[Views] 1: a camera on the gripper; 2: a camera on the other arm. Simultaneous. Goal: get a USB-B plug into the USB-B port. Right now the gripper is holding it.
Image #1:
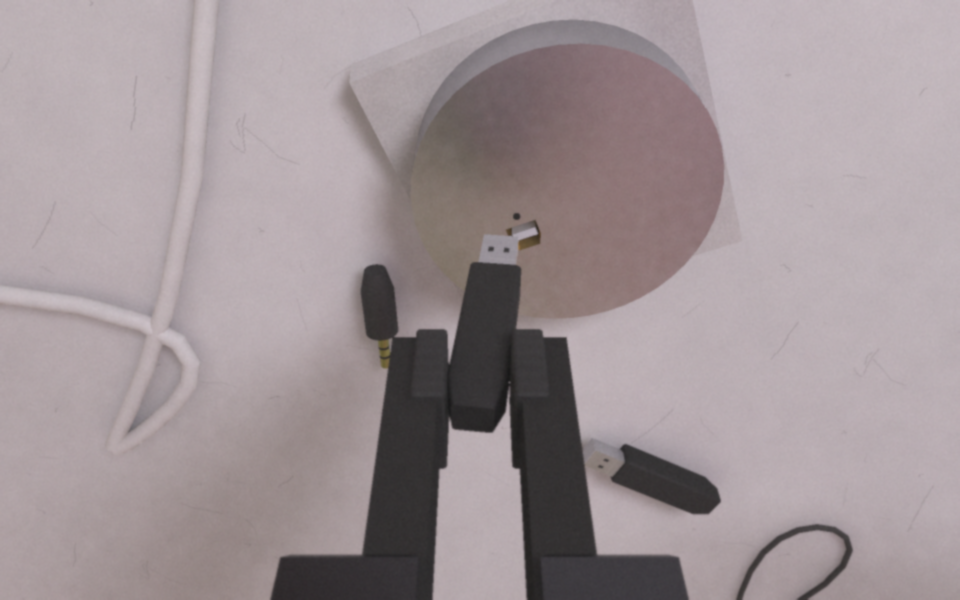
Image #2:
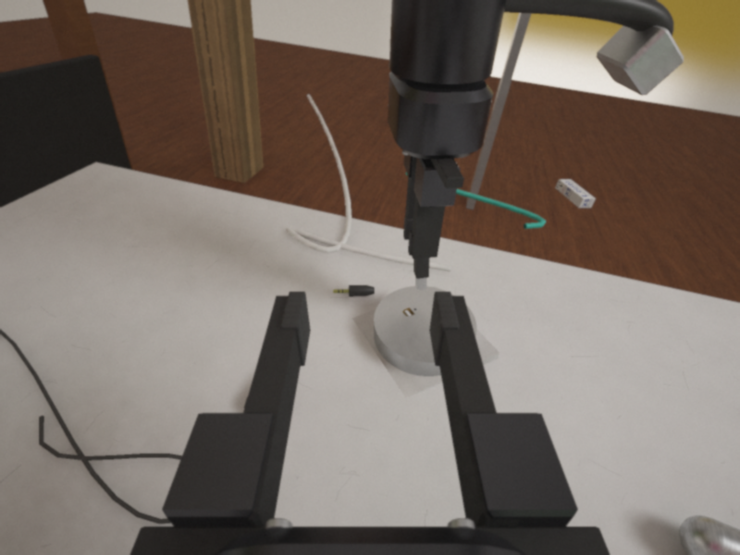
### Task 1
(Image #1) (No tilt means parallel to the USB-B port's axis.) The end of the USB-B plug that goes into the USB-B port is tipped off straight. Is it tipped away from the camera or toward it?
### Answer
toward
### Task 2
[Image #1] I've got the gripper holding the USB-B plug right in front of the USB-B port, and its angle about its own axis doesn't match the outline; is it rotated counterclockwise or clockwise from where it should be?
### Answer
It's rotated 21.5° clockwise from where it should be.
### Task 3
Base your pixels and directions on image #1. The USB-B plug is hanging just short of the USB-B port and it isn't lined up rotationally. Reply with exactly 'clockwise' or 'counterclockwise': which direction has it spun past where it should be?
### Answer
clockwise
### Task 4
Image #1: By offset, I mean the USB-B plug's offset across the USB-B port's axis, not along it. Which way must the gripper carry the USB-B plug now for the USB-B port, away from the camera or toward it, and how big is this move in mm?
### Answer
Away from the camera, 10 mm.
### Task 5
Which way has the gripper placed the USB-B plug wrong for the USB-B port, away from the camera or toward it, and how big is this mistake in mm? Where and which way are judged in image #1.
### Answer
Toward the camera, 10 mm.
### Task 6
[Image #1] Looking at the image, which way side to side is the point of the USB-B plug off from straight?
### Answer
Right
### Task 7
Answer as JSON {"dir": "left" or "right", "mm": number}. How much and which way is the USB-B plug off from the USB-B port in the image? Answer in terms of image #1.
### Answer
{"dir": "left", "mm": 6}
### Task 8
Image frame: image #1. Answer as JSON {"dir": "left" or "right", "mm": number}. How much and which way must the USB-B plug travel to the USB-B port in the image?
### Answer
{"dir": "right", "mm": 6}
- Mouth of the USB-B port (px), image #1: (525, 236)
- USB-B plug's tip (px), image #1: (501, 247)
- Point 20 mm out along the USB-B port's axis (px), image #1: (529, 281)
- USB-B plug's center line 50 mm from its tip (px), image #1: (474, 409)
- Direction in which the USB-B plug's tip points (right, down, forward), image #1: [0.12, -0.66, 0.75]
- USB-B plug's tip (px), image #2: (420, 287)
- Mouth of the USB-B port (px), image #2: (408, 312)
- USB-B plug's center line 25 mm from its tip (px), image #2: (421, 259)
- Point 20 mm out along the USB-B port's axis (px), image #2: (410, 294)
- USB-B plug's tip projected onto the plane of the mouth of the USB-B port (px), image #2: (418, 305)
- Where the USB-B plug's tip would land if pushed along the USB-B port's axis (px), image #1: (499, 203)
